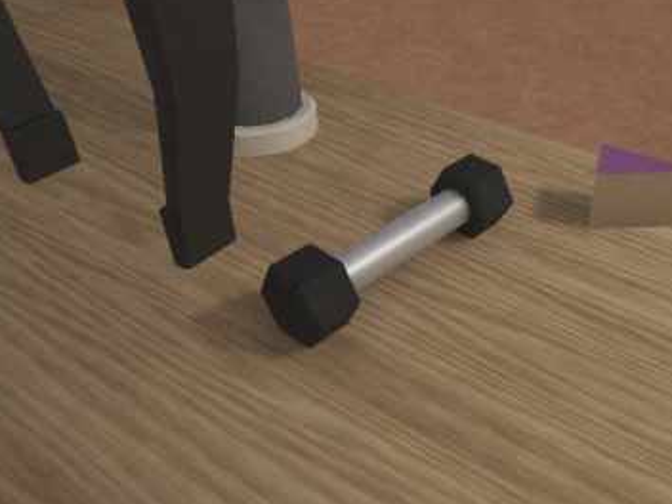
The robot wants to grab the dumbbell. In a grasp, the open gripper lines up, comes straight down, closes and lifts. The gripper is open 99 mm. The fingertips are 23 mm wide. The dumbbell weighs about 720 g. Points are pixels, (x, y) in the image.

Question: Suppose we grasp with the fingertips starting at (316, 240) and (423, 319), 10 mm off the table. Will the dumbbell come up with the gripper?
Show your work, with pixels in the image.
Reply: Way in: clear.
The fingers overlap it by 24 mm from their tips.
Width at the pads: 25 mm
Once gripped, the pads press on it head-on.
Weight: about 720 g
Center of mass: (398, 241), 26 mm horizontally from the middle of where it's gripped
The pads can hold that.
Answer: Yes
